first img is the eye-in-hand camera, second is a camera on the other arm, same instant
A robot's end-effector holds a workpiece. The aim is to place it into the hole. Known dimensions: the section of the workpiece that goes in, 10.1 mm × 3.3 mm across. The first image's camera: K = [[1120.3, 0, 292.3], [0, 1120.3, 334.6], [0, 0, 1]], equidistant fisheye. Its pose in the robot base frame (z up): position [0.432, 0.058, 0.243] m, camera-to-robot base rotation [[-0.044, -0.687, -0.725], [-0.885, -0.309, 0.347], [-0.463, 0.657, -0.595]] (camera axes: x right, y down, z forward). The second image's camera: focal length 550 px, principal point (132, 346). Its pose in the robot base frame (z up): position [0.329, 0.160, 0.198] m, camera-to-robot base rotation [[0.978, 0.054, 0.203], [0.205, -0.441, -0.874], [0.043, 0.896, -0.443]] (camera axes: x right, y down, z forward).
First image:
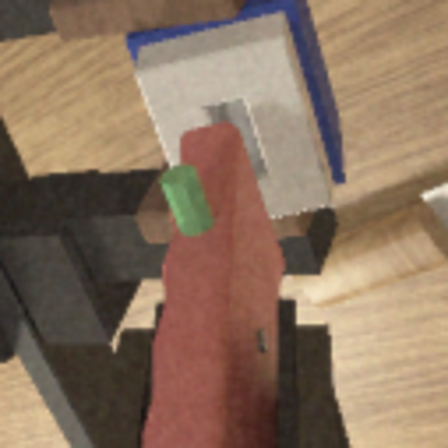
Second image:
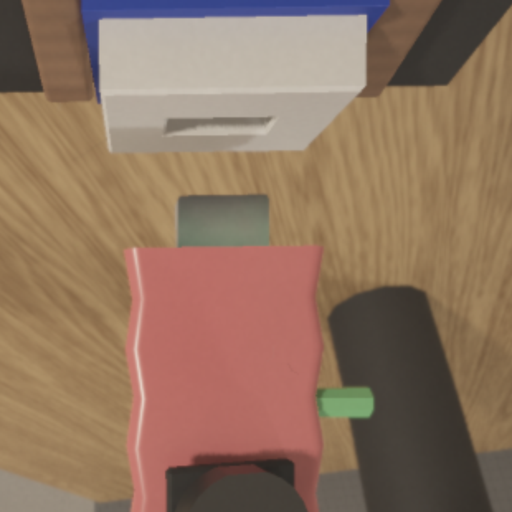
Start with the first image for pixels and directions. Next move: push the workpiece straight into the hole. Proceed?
Yes. It's lined up and straight, so push it straight in.
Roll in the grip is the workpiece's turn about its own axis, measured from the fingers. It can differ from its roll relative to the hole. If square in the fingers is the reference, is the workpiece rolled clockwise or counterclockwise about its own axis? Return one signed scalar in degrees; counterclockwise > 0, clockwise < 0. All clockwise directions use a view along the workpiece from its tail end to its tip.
13
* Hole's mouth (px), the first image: (237, 142)
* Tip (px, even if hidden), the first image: (235, 176)
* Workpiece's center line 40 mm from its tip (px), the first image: (222, 424)
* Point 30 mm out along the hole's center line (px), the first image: (229, 298)
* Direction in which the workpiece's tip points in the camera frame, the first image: [-0.01, -0.67, 0.74]
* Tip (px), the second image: (220, 198)
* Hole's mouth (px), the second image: (218, 126)
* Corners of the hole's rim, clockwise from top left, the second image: (168, 119), (274, 118), (264, 133), (165, 134)
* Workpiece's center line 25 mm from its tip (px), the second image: (222, 417)
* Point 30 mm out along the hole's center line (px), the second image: (219, 392)
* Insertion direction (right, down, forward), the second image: [-0.01, -1.00, -0.04]
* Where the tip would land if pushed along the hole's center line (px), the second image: (220, 126)
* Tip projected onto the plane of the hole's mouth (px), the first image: (237, 140)
